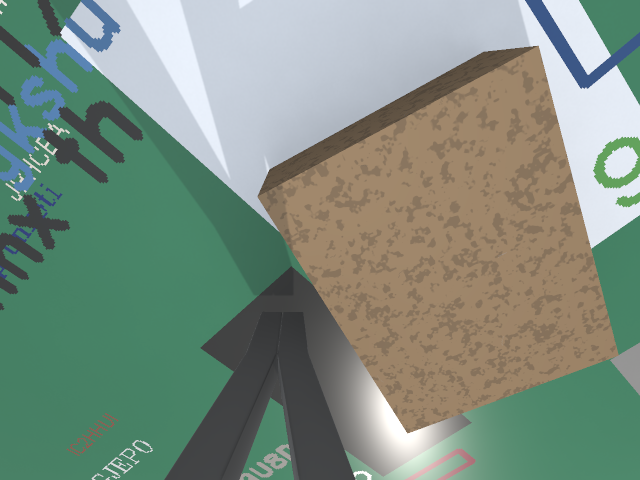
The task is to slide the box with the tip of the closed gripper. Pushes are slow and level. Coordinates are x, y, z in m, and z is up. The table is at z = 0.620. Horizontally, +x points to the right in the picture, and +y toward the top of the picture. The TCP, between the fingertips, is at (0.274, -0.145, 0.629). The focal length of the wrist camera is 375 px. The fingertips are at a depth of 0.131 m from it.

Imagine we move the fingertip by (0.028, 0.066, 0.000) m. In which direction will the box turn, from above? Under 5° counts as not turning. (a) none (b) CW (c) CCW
b
